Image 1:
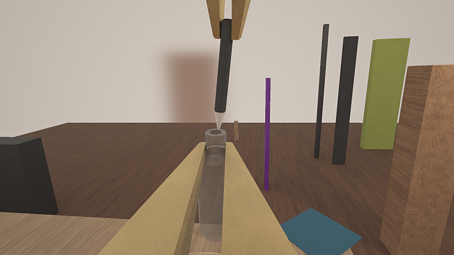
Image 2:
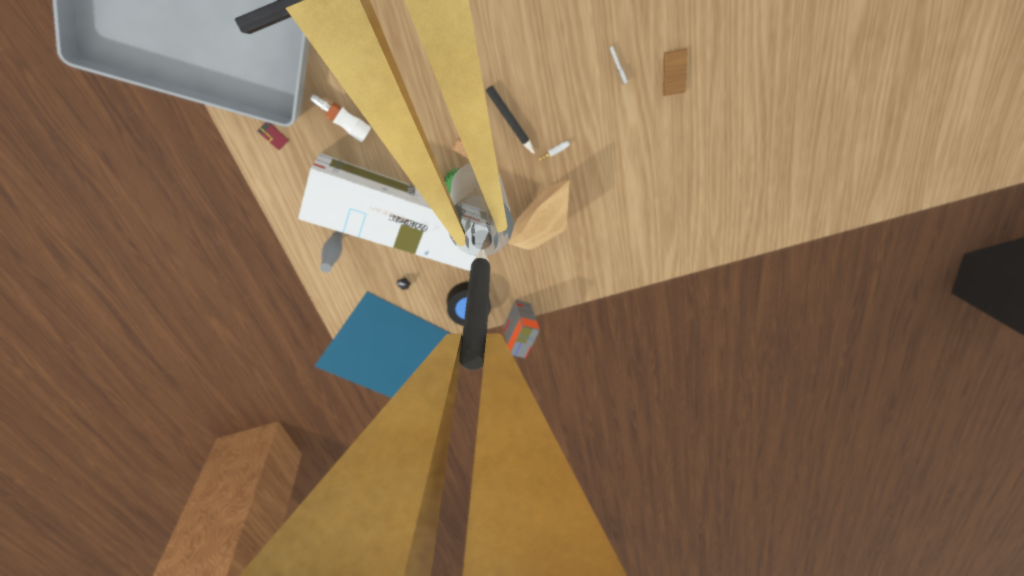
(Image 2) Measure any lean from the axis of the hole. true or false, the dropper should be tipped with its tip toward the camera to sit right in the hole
false
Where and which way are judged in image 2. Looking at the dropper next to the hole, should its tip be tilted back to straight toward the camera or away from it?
Its tip should be tilted back away from the camera.
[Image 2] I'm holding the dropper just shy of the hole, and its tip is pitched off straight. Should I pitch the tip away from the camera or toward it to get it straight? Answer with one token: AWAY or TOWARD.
AWAY
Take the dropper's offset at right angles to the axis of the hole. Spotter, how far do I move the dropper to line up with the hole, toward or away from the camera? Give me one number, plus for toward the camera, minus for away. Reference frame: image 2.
+5.9 mm
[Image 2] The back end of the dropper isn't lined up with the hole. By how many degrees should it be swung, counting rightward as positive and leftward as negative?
+4°
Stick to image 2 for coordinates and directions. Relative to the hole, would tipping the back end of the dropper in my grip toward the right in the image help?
Yes
